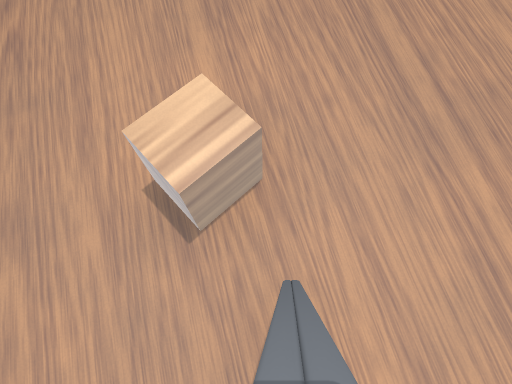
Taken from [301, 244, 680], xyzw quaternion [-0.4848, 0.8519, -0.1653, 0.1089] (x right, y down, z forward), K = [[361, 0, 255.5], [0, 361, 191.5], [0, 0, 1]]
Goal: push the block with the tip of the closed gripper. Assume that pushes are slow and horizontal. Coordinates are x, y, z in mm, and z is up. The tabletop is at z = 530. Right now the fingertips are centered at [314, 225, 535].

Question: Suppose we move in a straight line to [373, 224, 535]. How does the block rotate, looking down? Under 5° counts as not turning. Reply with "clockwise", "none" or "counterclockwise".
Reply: counterclockwise

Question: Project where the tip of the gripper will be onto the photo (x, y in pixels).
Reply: [221, 168]

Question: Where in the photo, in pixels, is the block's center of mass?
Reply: [201, 157]

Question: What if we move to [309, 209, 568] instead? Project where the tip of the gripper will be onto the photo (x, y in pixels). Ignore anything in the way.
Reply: [348, 256]
